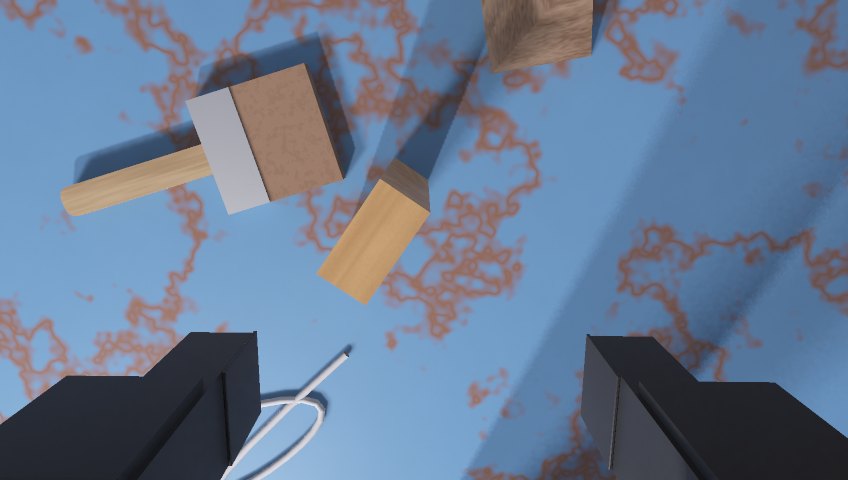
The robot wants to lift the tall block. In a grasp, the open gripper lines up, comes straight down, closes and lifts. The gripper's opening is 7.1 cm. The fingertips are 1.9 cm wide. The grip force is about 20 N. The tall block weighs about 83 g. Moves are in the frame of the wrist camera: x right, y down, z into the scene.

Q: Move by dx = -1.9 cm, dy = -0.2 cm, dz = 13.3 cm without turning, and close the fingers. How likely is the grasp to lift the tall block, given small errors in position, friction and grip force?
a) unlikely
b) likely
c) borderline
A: a
